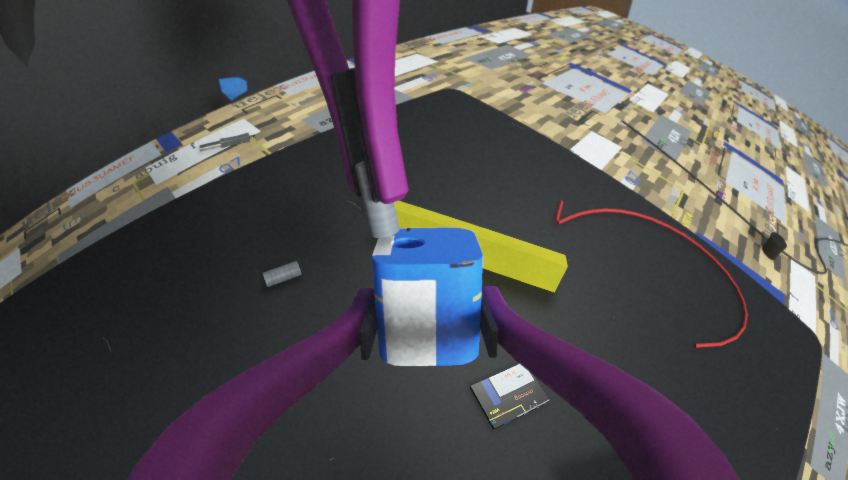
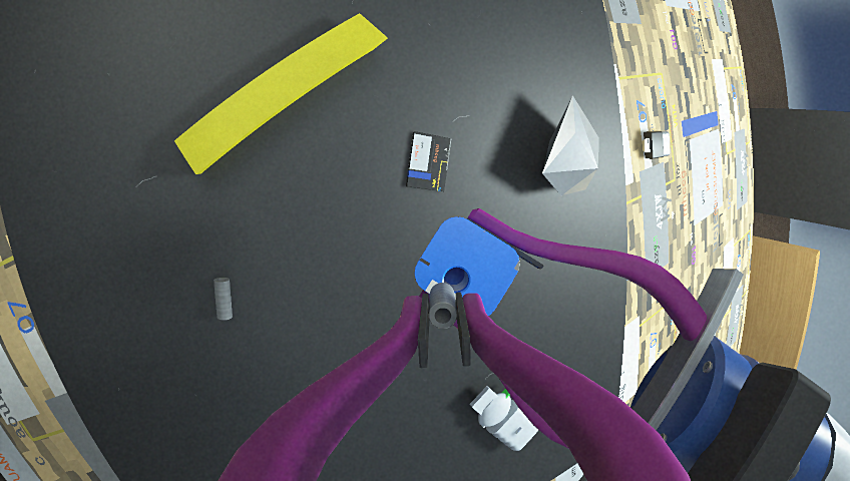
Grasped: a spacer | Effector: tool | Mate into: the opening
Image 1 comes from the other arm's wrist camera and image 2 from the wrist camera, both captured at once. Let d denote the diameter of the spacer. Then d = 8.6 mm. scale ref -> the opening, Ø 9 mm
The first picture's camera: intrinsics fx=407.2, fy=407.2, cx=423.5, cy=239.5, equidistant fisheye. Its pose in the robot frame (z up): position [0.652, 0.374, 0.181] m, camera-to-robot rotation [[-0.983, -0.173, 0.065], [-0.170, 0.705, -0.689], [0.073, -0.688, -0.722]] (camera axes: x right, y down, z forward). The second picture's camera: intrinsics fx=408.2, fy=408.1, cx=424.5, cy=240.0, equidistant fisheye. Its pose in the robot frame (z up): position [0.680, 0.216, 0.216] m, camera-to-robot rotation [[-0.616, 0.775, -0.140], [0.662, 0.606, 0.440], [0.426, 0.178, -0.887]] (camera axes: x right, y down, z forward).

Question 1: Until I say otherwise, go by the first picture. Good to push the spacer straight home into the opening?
Not yet. Tilt the spacer's tail end 9 deg right and 5 deg away from the camera, pivoting on its leading end. Move the spacer 6.5 mm right and 2.4 mm towards the camera. Then slide it straight in.

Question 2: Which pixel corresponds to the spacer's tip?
[384, 231]

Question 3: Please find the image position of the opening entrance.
[408, 242]

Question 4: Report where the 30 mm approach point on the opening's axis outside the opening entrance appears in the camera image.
[405, 136]

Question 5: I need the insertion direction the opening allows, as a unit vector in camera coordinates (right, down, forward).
[0.02, 0.95, 0.31]

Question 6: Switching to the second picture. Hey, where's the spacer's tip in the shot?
[442, 294]

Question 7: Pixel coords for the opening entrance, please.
[456, 280]

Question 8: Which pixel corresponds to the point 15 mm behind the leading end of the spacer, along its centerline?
[442, 309]

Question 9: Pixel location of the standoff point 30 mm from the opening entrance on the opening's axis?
[461, 290]

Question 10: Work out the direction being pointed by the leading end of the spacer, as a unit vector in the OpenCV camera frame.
[0.03, -0.18, 0.98]

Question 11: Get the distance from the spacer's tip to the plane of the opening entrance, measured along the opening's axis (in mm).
2.8

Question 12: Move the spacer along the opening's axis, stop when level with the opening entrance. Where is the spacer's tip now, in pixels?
[441, 293]

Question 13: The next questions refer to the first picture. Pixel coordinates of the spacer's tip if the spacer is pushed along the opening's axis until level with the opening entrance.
[385, 241]
